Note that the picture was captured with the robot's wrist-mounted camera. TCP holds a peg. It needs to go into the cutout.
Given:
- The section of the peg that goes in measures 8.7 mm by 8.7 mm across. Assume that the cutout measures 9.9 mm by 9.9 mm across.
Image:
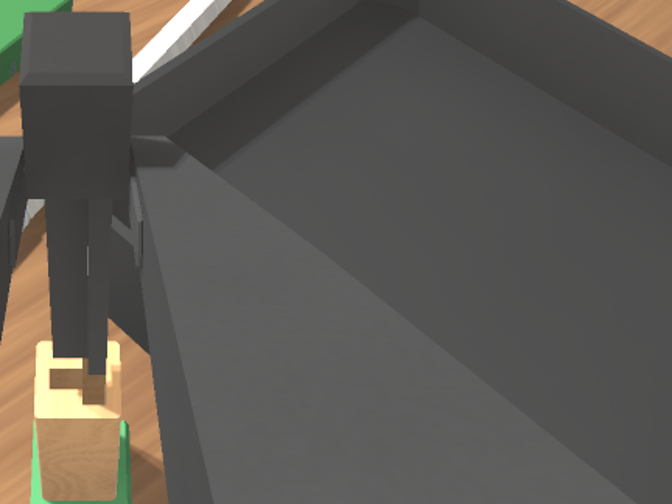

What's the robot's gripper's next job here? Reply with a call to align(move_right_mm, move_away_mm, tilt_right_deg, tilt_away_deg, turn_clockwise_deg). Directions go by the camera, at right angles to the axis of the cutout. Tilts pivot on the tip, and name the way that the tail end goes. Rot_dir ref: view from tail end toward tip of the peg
align(-0.3, -0.3, 0, 0, 0)

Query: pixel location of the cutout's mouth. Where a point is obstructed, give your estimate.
(77, 378)

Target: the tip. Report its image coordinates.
(79, 352)

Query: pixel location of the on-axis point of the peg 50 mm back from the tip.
(77, 145)

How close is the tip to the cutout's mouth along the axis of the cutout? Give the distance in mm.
8.2 mm

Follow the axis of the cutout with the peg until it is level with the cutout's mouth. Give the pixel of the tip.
(79, 377)

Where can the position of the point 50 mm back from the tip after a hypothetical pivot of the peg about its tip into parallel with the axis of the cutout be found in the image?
(77, 145)
